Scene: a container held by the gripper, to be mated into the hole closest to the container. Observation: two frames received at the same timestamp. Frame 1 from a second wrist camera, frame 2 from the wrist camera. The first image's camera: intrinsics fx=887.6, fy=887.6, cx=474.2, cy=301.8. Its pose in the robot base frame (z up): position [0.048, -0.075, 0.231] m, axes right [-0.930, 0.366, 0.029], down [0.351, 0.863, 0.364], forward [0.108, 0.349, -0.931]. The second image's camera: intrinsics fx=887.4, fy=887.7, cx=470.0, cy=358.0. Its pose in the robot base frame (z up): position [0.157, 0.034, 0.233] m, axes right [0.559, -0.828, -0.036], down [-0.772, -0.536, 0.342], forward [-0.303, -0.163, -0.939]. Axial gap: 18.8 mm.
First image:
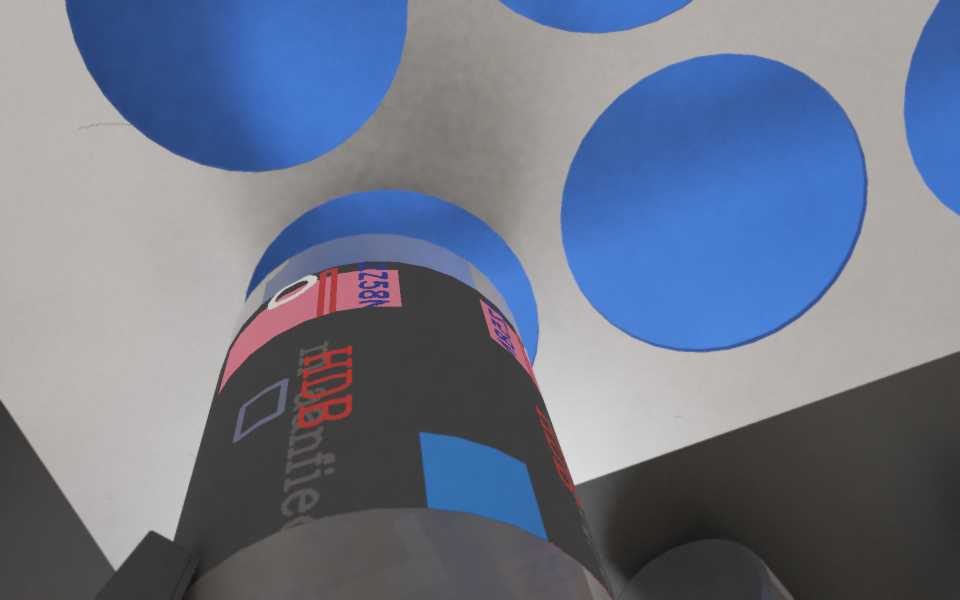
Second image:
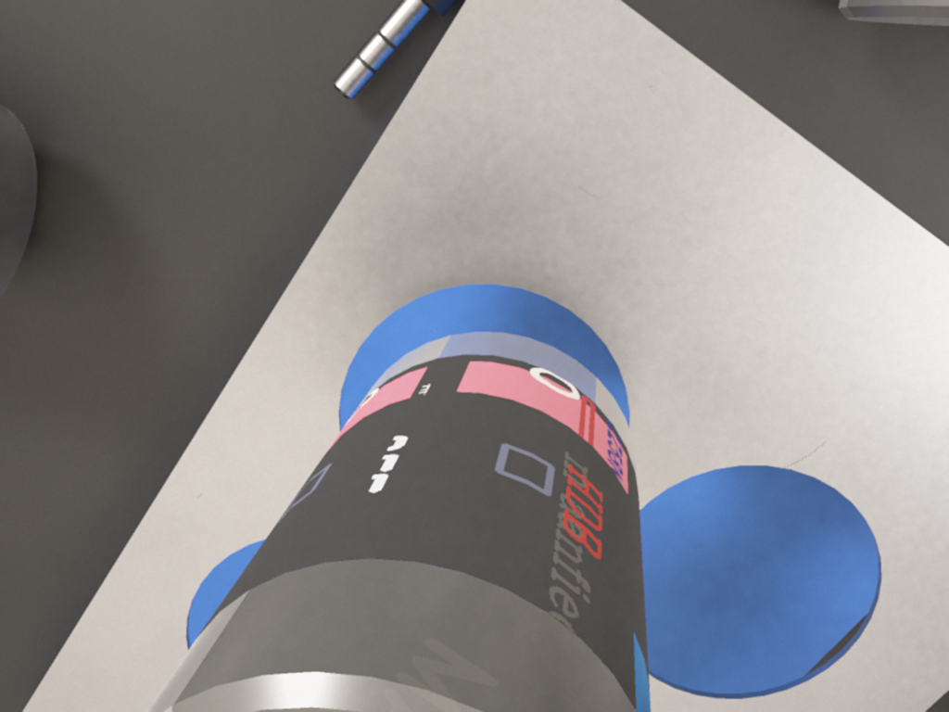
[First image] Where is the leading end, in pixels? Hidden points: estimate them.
(377, 365)

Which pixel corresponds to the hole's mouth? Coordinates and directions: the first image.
(391, 333)

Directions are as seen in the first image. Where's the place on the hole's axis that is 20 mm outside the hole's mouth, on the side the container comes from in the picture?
(385, 374)

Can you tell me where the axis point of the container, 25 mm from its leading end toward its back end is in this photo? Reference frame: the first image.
(380, 436)

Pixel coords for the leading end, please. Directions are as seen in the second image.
(492, 463)

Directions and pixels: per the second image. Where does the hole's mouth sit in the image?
(483, 424)

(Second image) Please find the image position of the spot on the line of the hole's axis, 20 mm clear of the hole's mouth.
(481, 466)

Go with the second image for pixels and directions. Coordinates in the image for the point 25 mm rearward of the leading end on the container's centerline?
(474, 527)

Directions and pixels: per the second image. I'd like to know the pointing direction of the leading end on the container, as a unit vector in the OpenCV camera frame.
[0.15, -0.33, 0.93]

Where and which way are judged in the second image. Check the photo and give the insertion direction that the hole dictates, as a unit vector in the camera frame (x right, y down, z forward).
[0.04, -0.34, 0.94]

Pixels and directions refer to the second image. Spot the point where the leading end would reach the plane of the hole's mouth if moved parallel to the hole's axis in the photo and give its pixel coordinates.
(493, 425)

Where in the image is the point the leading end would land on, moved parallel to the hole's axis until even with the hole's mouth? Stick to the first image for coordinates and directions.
(383, 328)

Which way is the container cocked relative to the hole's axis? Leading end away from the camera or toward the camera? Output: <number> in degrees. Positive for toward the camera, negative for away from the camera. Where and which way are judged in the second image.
0

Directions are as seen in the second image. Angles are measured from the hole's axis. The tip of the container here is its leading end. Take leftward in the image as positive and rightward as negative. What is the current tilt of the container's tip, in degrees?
-7°

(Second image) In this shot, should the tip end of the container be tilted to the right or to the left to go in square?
It should be tilted to the left.

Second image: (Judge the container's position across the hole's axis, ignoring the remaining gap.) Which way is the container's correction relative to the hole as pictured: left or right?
Left

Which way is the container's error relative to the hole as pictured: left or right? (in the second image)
Right

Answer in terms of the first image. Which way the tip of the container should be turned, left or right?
It should be turned to the right.

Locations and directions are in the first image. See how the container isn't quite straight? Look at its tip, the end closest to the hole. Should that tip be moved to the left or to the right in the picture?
Right
